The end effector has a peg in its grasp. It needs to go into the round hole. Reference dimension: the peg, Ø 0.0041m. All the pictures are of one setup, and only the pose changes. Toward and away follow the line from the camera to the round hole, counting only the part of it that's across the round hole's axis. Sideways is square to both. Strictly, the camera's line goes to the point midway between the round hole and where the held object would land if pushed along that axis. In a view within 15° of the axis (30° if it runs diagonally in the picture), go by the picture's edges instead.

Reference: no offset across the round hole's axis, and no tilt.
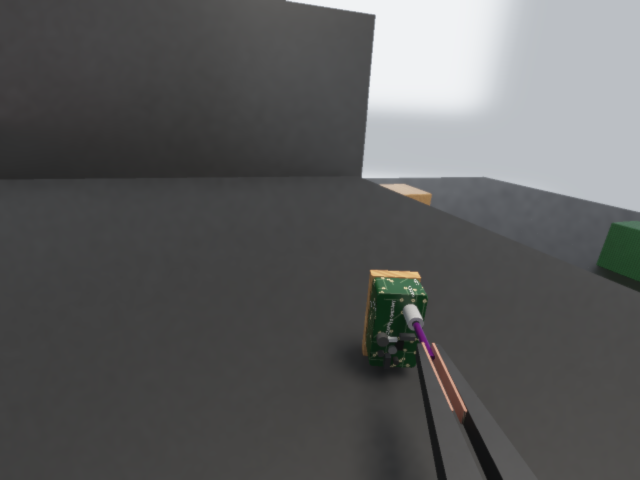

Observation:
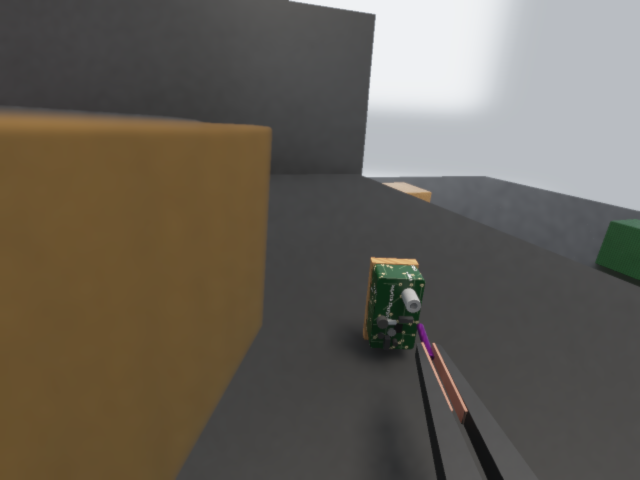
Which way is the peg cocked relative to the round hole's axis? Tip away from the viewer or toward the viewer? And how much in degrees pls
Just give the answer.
Away, 4 degrees
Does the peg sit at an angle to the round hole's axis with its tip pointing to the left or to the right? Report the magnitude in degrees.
Right, 4 degrees
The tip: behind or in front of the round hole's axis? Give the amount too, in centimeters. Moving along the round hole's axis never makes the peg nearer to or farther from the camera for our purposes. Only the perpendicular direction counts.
Behind, 0.3 cm
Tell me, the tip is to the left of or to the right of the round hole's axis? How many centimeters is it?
Left, 0.2 cm
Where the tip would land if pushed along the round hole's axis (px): [412, 310]

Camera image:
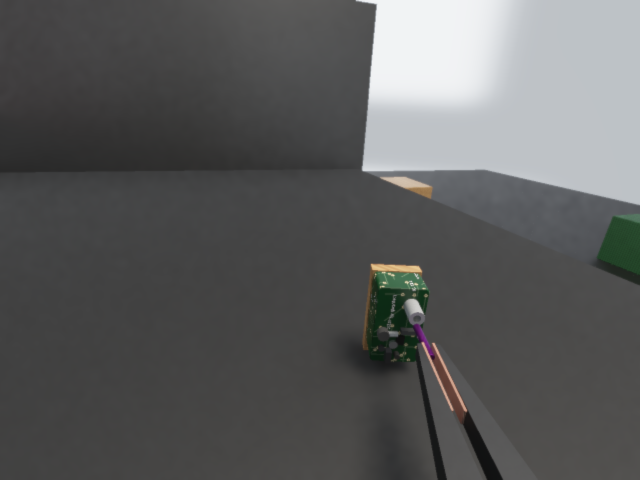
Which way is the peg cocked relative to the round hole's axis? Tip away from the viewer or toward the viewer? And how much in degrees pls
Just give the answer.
Away, 3 degrees
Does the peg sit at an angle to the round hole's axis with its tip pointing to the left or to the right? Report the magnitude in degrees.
Left, 2 degrees
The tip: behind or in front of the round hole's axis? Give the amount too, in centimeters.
Behind, 0.4 cm
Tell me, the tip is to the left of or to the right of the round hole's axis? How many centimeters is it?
Left, 0.2 cm
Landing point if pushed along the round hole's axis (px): [415, 325]

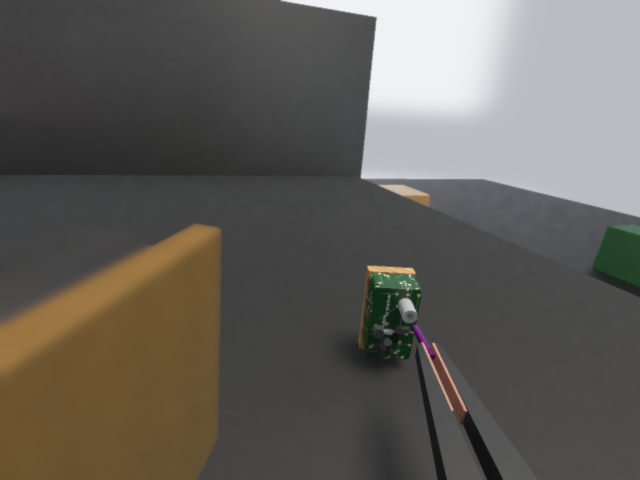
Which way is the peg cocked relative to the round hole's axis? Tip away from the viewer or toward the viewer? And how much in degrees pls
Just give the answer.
Away, 4 degrees
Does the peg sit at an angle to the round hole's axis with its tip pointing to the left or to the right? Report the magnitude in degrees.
Left, 4 degrees
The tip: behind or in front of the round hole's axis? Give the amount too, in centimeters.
0.0 cm
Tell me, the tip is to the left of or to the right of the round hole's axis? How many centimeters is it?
0.0 cm
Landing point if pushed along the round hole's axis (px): [410, 316]

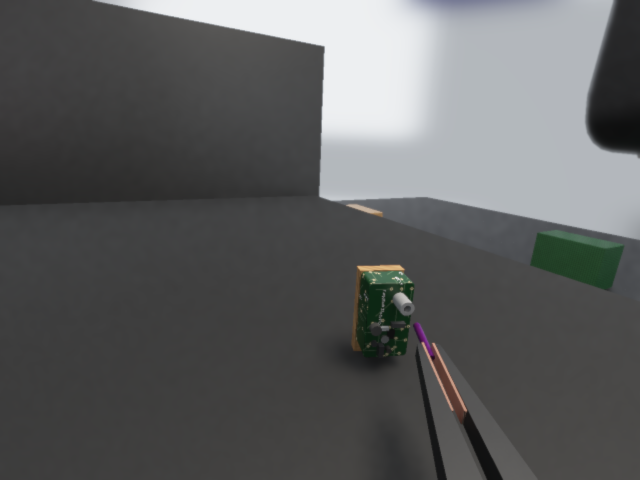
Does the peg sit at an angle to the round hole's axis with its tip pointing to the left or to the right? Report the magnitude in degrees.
Right, 10 degrees
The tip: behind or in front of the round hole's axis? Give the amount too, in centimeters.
0.0 cm
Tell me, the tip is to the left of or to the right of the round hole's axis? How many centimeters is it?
Left, 0.2 cm
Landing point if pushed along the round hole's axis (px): [405, 311]

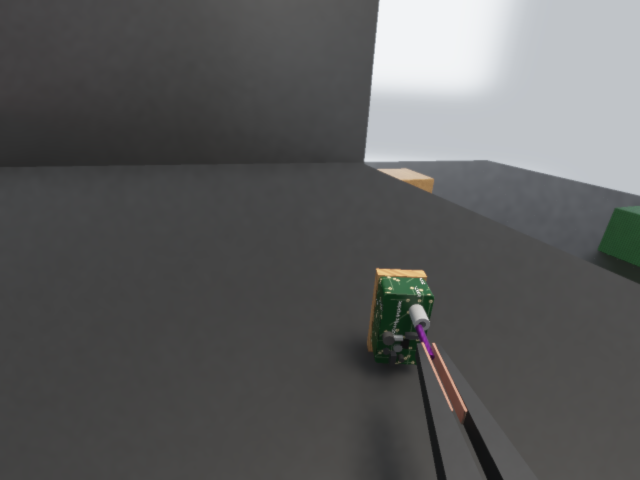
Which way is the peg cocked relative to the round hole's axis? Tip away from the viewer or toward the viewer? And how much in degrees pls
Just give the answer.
Away, 7 degrees
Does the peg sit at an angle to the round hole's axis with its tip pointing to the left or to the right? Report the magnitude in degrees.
0 degrees
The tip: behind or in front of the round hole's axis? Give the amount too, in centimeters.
In front, 0.1 cm
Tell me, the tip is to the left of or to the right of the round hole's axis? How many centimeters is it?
Left, 0.2 cm
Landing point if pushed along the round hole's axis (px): [417, 324]

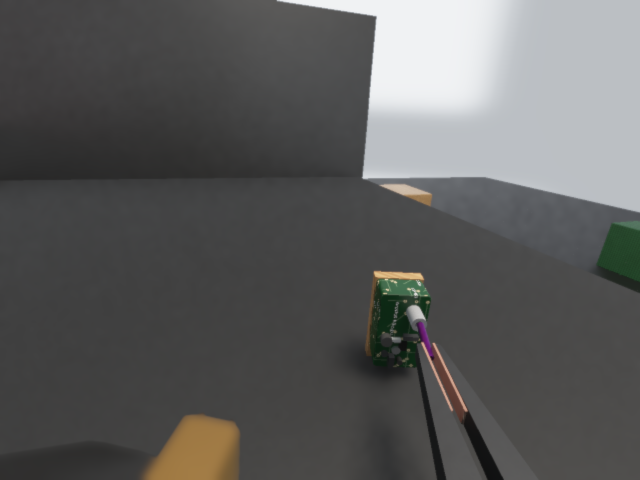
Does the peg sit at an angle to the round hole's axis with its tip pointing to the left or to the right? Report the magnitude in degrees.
Right, 5 degrees
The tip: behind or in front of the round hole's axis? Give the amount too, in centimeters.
In front, 0.3 cm
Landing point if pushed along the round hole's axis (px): [418, 320]

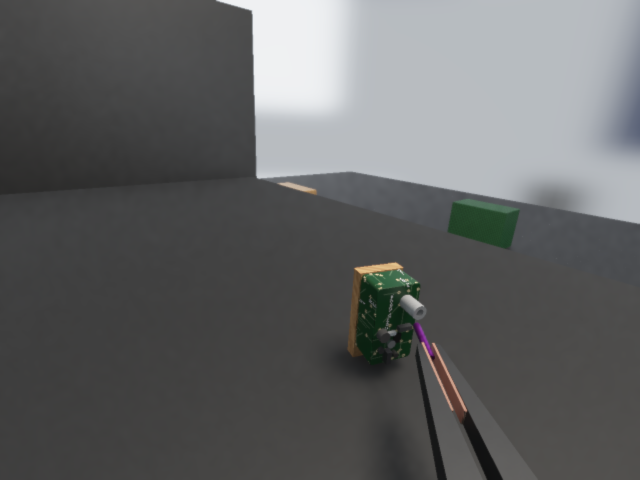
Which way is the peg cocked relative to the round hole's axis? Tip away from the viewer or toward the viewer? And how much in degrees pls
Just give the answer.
Away, 16 degrees
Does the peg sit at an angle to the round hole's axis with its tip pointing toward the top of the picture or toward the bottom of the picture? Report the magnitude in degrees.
Up, 15 degrees
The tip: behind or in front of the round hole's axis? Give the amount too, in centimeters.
0.0 cm
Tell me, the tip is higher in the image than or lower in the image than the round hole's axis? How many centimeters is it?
Lower, 0.6 cm
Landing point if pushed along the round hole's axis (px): [412, 321]
